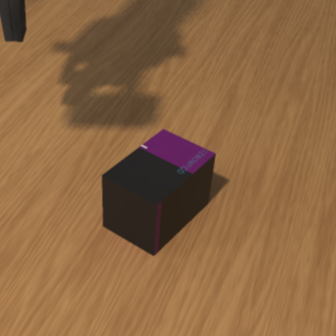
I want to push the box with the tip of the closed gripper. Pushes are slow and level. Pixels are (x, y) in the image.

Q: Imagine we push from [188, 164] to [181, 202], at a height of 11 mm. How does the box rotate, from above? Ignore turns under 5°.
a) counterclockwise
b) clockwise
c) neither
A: b

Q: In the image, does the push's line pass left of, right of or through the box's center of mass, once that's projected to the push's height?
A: Right of it

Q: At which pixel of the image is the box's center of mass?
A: [158, 190]
